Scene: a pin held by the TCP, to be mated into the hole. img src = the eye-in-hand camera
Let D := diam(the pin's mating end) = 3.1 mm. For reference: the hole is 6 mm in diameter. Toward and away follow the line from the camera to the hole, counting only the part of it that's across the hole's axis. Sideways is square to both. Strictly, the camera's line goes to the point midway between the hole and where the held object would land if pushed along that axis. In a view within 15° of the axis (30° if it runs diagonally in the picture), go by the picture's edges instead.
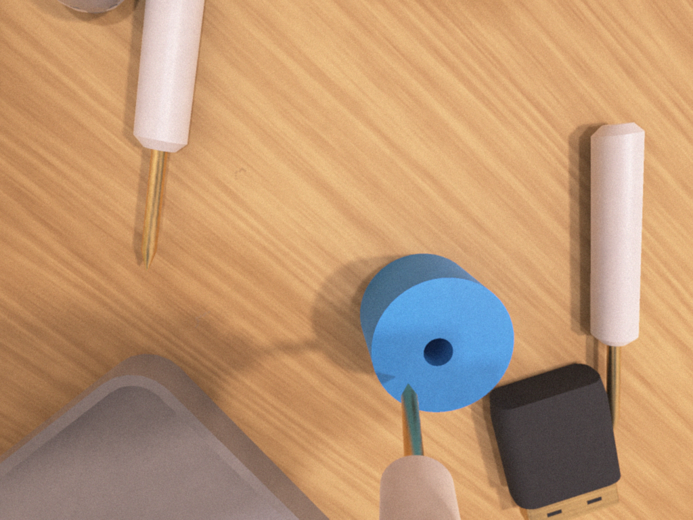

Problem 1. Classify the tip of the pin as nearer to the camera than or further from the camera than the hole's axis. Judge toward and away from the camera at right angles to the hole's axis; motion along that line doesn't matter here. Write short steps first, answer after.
Tip at (408, 384), hole at (438, 352)
Gap along the axis ≈ 3.7 mm
Pushed straight in, it lands at (404, 375)
Its miss has a component of 5.4 px further from the camera
Scale that way ≈ 4.51 px/mm
Offset = 5.4 / 4.51 = 1.2 mm
Final answer: Further

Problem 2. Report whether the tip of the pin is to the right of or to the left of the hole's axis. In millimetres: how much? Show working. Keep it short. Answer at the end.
Tip at (408, 384), hole at (438, 352)
Gap along the axis ≈ 3.7 mm
Pushed straight in, it lands at (404, 375)
Its miss has a component of 40.8 px to the left
Scale that way ≈ 5.03 px/mm
Offset = 40.8 / 5.03 = 8.1 mm
Final answer: 8.1 mm left

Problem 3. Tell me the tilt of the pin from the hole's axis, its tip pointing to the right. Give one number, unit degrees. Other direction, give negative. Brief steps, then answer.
Tip at (408, 384)
30 mm back along its center line: (417, 500)
If it were straight, that would be at (456, 499)
The difference has a component of 35.1 px to the left
At about 7.62 px/mm, that's 35.1 / 7.62 = 4.6 mm
Its rear end leans asin(4.6 / 30) = 9° that way, so its tip points to the right
Final answer: 9

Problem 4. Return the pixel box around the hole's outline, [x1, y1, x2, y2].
[423, 338, 453, 366]
